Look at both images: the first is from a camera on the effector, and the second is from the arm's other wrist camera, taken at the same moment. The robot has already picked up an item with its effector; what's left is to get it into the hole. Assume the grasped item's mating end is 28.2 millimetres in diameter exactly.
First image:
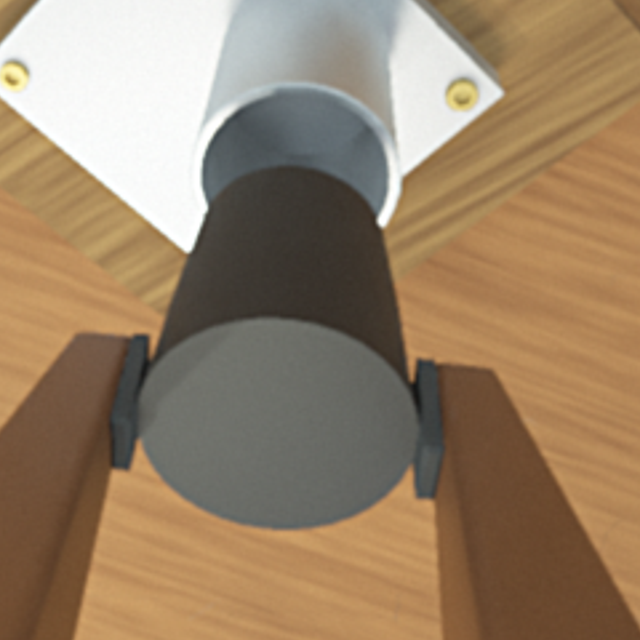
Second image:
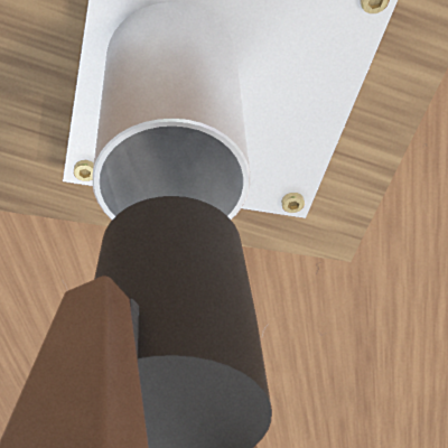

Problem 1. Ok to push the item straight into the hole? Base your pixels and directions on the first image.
Yes. It's lined up and straight, so push it straight in.
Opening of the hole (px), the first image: (293, 181)
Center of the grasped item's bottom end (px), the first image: (289, 248)
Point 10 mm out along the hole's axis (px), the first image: (291, 215)
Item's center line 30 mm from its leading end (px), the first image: (278, 394)
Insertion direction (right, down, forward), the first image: [0.10, -0.53, 0.84]
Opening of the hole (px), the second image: (171, 184)
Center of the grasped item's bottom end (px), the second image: (171, 248)
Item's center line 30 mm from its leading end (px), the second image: (171, 384)
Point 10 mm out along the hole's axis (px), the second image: (171, 218)
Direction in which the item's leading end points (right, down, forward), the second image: [0.01, -0.67, 0.75]
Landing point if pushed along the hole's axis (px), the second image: (171, 183)
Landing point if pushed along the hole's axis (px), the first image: (295, 182)
